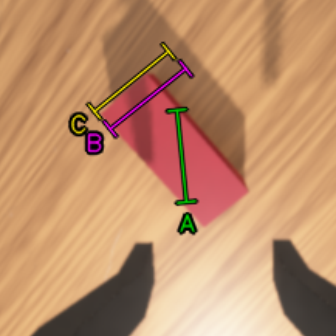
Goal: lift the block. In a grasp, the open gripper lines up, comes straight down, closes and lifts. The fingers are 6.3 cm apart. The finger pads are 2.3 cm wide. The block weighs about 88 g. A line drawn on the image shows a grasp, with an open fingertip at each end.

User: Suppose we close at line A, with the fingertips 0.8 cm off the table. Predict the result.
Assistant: A finger hits the block on the way in.
